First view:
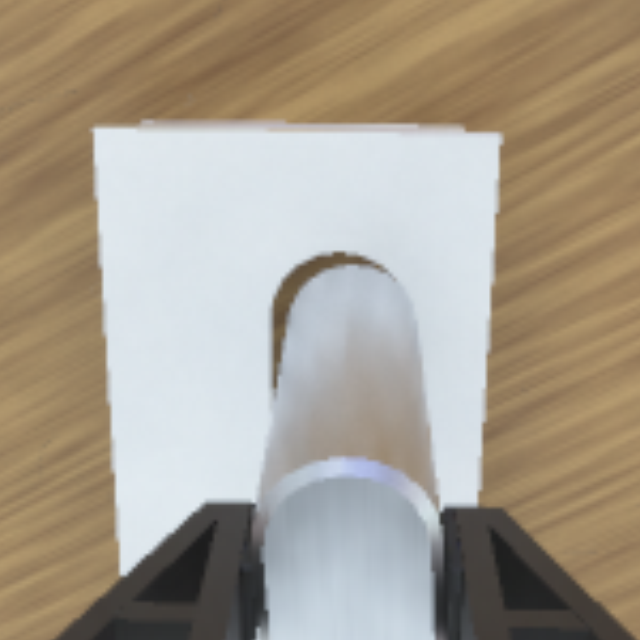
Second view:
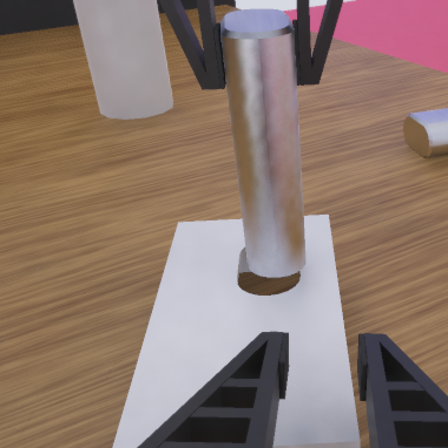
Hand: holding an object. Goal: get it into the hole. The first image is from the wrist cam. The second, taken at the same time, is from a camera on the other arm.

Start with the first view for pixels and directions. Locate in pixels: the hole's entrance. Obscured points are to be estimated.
(339, 369)

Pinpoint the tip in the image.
(355, 375)

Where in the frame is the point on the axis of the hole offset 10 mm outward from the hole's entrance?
(337, 394)

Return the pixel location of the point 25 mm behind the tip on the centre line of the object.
(354, 446)

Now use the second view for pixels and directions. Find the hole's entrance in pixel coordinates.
(269, 265)

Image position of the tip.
(275, 253)

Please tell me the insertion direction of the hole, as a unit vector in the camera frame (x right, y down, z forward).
[0.03, 0.81, 0.59]

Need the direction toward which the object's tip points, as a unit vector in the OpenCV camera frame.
[0.03, 0.81, 0.59]

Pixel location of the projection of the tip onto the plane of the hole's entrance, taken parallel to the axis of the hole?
(276, 264)

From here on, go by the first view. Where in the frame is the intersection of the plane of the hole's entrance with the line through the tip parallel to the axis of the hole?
(355, 366)

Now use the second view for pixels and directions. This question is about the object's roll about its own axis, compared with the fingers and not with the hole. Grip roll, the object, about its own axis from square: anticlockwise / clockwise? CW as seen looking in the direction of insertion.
anticlockwise

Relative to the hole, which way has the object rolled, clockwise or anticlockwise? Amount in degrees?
anticlockwise, 4 degrees

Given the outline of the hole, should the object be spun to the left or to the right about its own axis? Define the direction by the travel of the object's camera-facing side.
left

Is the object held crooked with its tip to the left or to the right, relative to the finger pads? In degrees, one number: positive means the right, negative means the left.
0

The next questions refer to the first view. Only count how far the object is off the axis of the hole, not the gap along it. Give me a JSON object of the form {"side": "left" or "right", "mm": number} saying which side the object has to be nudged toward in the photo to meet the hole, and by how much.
{"side": "left", "mm": 2.3}

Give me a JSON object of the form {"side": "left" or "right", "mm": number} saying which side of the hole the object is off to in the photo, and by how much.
{"side": "right", "mm": 2.3}
